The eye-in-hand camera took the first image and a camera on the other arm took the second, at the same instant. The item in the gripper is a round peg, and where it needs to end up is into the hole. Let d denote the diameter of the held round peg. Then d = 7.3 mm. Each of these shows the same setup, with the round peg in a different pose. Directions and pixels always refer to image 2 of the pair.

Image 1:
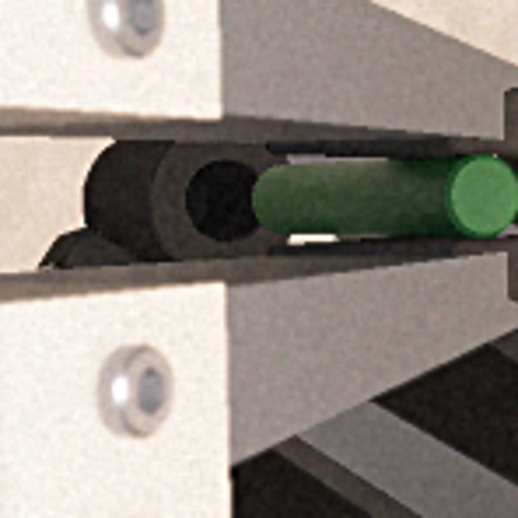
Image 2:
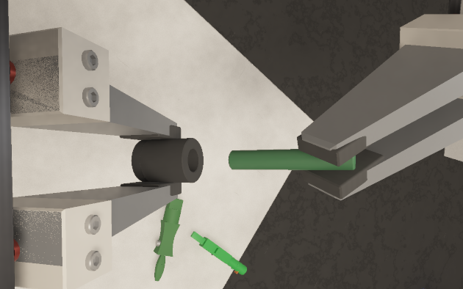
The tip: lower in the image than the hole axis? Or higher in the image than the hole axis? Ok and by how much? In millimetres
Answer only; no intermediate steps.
0.0 mm

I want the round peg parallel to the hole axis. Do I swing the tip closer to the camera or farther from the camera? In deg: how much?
0°

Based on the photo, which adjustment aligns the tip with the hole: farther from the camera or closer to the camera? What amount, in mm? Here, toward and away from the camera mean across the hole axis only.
0.0 mm

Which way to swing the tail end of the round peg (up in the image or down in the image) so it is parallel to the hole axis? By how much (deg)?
0°
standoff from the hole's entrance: 16.2 mm

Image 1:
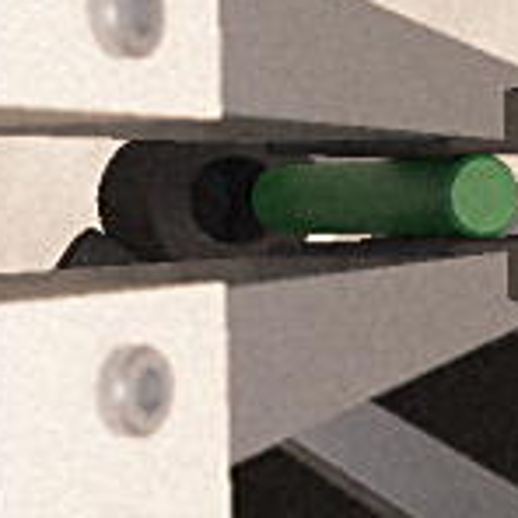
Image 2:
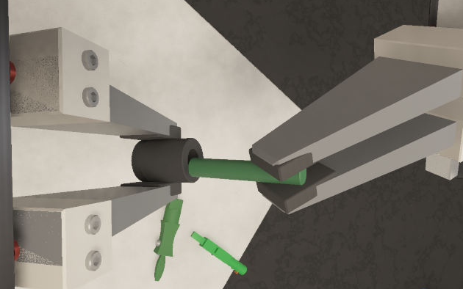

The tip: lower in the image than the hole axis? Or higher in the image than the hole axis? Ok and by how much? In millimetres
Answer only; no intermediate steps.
lower, 2.7 mm

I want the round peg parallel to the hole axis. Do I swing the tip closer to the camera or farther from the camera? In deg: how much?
closer, 4°

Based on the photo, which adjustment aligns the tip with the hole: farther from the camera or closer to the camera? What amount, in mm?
farther, 3.9 mm

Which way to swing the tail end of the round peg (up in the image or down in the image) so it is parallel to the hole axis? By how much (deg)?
up, 3°
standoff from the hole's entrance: 1.5 mm

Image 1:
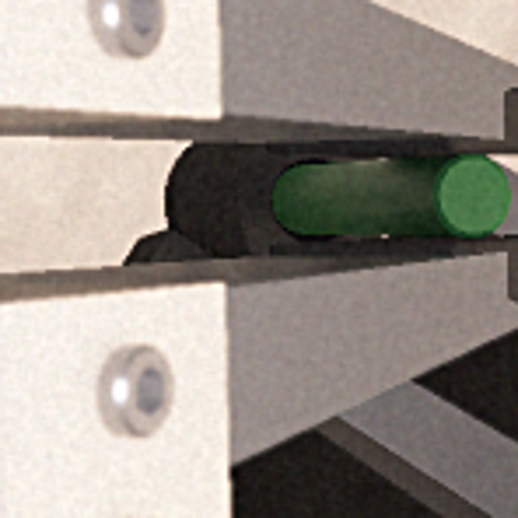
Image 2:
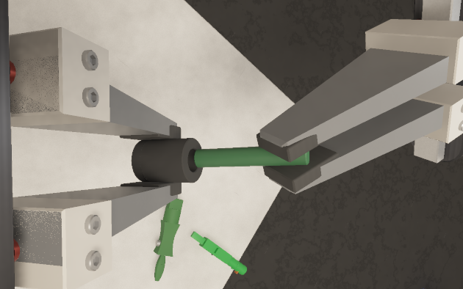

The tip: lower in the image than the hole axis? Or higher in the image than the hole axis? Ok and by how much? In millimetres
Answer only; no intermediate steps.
higher, 0.8 mm

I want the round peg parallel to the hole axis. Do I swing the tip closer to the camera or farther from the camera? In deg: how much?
farther, 2°

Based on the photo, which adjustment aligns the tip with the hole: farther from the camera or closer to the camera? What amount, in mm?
closer, 1.4 mm

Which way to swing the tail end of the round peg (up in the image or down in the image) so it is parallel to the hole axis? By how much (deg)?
down, 1°
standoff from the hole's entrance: 0.9 mm
